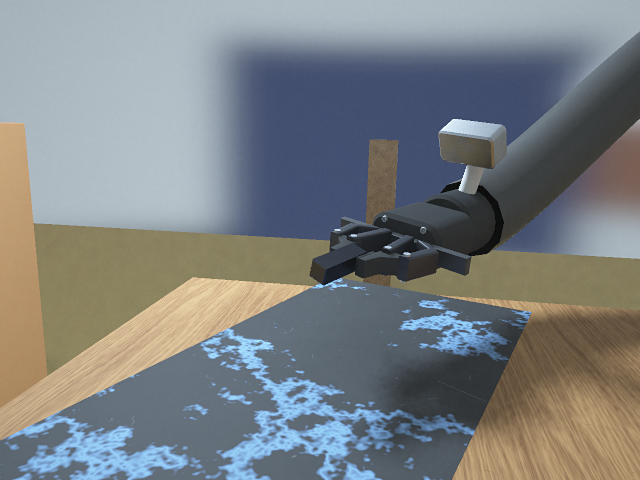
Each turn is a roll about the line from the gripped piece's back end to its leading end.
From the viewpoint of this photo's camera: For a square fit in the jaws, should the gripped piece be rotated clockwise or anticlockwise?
Anticlockwise
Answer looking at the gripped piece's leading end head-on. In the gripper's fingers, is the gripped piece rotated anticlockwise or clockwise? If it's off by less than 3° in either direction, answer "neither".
Clockwise
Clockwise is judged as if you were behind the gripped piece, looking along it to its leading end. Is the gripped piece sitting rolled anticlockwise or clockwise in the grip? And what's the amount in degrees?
Anticlockwise, 12°
